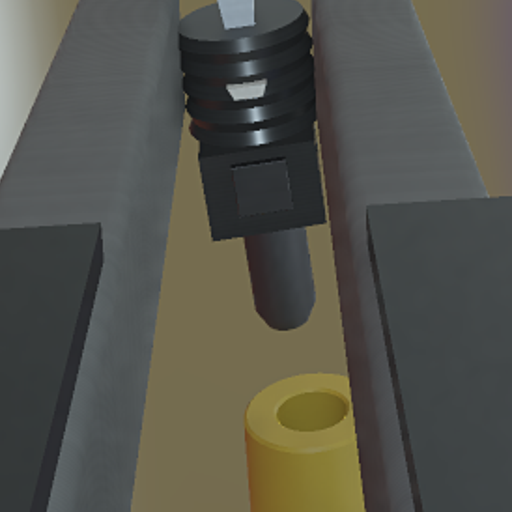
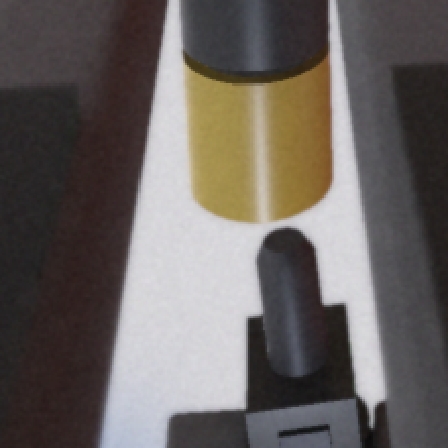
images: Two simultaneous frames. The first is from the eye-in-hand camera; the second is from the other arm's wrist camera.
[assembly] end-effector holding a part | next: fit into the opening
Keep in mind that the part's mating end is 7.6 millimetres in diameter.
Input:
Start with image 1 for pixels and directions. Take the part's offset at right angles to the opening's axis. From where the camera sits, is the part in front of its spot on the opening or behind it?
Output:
behind

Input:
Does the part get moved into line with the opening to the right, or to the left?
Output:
right

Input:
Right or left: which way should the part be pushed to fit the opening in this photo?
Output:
It should be pushed to the right.

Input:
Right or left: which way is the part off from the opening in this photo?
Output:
It's off to the left.

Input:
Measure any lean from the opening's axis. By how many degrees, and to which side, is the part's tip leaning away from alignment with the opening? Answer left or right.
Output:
5 degrees, right

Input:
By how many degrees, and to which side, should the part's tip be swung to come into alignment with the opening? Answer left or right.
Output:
5 degrees, left

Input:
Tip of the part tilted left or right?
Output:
Right

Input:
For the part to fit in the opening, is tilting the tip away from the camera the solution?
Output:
No

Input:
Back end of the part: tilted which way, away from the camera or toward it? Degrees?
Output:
Toward the camera, 2°
